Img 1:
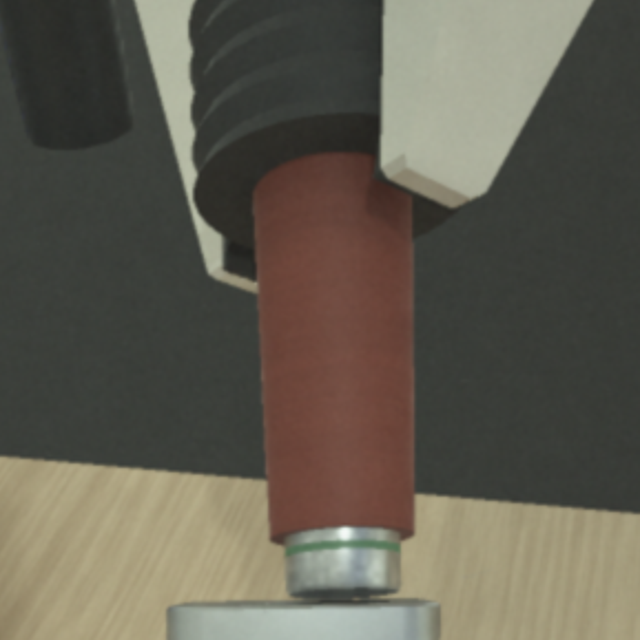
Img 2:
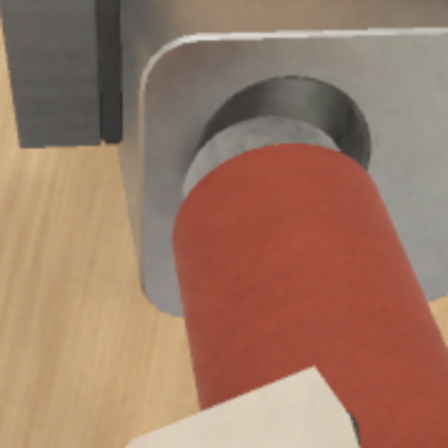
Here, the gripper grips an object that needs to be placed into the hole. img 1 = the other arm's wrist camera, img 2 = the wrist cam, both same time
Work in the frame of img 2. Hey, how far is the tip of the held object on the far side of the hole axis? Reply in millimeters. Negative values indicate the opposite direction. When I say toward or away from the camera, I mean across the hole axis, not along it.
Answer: 0.9
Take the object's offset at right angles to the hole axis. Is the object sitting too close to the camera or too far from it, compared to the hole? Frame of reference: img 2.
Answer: Too far
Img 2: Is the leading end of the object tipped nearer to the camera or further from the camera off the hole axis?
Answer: Nearer
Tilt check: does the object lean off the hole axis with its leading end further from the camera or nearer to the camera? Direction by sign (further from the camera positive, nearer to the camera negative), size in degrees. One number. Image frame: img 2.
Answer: -7
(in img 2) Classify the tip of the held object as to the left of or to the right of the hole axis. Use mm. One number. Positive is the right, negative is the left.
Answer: -2.3
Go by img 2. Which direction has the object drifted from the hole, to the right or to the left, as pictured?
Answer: It has drifted to the left.
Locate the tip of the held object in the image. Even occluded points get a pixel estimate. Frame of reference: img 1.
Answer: [343, 593]
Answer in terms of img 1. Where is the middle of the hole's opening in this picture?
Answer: [328, 602]
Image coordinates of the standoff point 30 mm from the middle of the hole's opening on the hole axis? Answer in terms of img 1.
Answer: [325, 346]
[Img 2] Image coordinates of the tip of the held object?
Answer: [263, 181]
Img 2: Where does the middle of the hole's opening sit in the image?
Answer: [283, 157]
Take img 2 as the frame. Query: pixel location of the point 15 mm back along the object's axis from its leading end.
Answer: [298, 297]
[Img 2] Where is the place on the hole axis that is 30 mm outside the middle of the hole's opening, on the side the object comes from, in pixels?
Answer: [365, 372]
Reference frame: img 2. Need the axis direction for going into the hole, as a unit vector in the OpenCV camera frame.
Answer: [-0.16, -0.54, 0.82]
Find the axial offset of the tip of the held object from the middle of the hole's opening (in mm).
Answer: 1.0
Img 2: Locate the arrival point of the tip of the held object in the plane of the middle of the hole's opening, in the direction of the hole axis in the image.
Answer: [261, 175]
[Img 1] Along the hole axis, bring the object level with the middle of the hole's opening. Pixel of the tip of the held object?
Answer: [343, 601]
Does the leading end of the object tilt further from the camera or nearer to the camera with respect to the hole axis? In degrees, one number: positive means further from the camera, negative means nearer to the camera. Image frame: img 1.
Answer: -7
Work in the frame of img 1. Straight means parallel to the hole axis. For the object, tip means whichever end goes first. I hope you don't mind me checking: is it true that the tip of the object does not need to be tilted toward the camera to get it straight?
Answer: Yes
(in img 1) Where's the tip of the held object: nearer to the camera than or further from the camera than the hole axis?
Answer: Further
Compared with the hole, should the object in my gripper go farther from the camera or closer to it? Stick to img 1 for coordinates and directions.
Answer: It should go closer to the camera.
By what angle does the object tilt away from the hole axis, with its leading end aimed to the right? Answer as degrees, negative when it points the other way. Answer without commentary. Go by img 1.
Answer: 1
